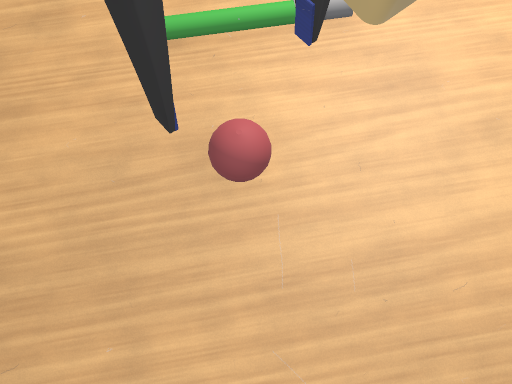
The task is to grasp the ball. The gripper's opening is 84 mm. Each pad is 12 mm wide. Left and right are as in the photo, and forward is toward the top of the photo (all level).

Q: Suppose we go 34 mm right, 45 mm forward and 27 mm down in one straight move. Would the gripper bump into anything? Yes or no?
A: No
